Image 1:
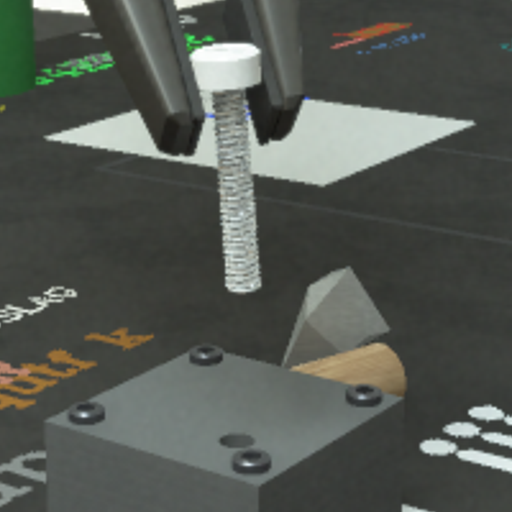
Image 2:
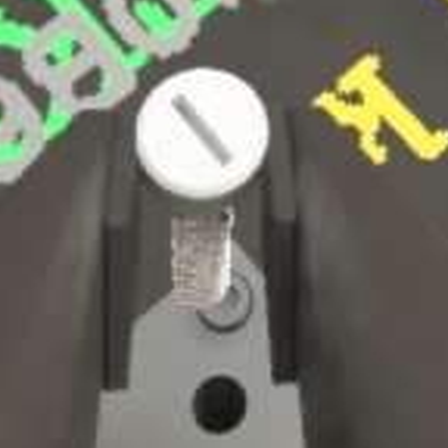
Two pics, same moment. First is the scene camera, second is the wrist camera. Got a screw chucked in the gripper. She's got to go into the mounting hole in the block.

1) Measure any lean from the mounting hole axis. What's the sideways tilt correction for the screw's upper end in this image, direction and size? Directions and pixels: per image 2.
Left, 4°

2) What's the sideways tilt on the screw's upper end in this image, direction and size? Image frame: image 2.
Right, 4°

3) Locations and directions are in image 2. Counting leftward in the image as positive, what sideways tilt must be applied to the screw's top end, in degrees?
4°

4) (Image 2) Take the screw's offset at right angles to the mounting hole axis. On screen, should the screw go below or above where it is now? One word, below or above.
below
